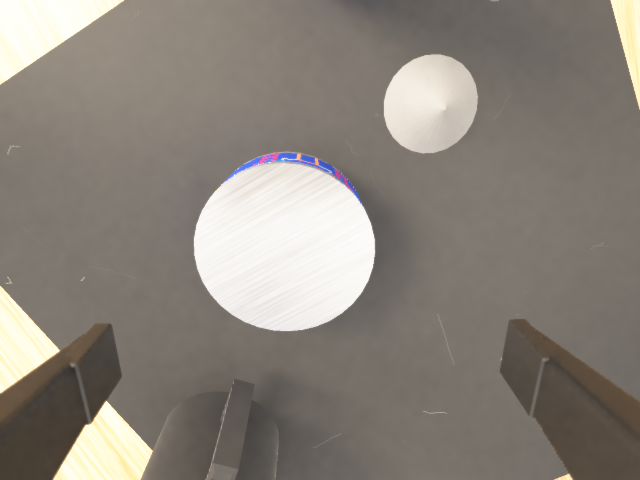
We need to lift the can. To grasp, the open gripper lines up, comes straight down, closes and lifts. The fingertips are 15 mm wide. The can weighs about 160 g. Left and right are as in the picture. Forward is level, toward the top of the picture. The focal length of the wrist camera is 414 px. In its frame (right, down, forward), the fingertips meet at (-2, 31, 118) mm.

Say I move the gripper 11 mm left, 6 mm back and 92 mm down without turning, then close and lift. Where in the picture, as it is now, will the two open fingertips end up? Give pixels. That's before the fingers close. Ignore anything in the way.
(178, 250) and (399, 248)

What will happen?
It's held firmly, and lifts cleanly.

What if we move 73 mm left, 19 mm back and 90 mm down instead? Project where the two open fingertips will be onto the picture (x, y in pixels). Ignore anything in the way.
(55, 278) and (276, 276)

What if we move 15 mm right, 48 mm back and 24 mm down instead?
(207, 419) and (497, 415)
